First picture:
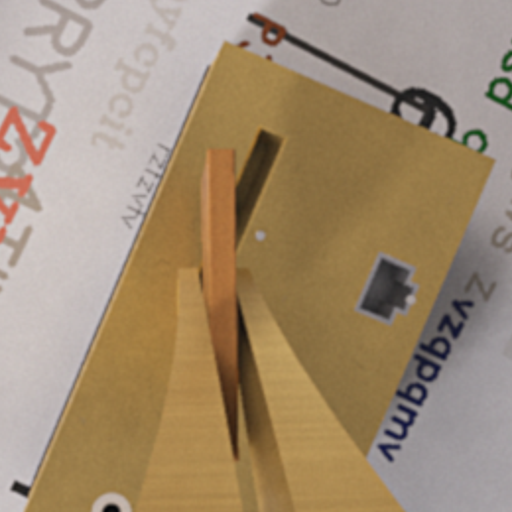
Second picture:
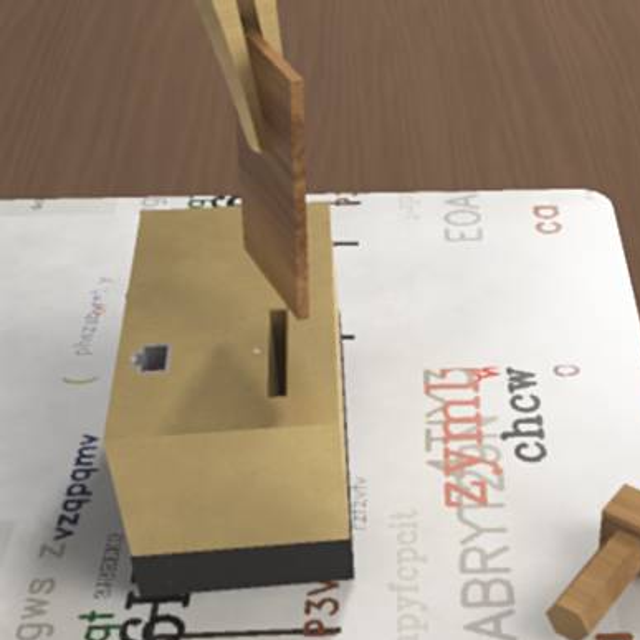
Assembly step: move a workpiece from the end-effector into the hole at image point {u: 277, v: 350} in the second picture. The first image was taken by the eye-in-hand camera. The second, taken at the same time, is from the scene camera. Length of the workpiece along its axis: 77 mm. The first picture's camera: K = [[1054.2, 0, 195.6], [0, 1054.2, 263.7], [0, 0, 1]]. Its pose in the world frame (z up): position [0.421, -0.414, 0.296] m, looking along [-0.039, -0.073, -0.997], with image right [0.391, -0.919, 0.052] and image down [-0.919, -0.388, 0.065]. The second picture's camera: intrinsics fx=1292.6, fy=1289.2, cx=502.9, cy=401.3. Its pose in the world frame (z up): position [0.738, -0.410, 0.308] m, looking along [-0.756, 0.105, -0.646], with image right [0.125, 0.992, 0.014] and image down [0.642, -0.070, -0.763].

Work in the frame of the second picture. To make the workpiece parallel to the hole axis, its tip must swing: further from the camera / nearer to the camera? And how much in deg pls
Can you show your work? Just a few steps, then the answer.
Tip at (275, 282)
50 mm back along its center line: (268, 136)
If it were straight, that would be at (257, 135)
The difference has a component of 2.5 px nearer to the camera
At about 1.75 px/mm, that's 2.5 / 1.75 = 1.4 mm
Its rear end leans asin(1.4 / 50) = 2° that way, so its tip points further from the camera
Final answer: nearer, 2 degrees

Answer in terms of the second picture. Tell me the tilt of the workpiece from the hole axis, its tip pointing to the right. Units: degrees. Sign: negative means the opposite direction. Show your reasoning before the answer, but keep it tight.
Tip at (275, 282)
50 mm back along its center line: (268, 136)
If it were straight, that would be at (257, 135)
The difference has a component of 10.6 px to the right
At about 3.65 px/mm, that's 10.6 / 3.65 = 2.9 mm
Its rear end leans asin(2.9 / 50) = 3° that way, so its tip points to the left
Final answer: -3

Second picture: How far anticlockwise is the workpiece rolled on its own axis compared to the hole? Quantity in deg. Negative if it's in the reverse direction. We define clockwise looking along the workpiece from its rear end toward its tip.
24

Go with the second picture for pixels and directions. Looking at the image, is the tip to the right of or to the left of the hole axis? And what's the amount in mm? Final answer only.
right, 2.0 mm

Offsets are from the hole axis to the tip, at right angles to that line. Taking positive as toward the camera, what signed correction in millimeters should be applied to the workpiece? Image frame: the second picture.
+12.9 mm

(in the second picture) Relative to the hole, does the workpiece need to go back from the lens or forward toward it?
Forward toward the lens, 12.9 mm.
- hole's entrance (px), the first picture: (234, 224)
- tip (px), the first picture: (211, 283)
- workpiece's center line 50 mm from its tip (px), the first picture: (218, 295)
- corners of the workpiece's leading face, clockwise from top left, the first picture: (201, 182), (218, 182), (221, 383), (204, 383)
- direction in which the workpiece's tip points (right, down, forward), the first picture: [-0.01, -0.02, 1.00]
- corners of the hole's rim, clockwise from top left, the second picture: (268, 309), (286, 308), (286, 395), (266, 396)
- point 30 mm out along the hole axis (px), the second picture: (266, 268)
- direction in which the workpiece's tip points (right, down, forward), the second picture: [-0.08, 0.75, 0.66]
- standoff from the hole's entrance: 15.8 mm
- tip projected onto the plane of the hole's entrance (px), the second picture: (280, 324)
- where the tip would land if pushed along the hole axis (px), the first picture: (206, 277)

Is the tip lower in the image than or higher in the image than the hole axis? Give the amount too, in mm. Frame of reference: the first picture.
lower, 11.5 mm

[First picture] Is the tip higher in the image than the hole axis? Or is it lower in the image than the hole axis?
lower

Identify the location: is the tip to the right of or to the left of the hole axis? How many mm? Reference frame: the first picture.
left, 6.0 mm

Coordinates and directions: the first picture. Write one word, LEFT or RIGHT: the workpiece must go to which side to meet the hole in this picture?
RIGHT
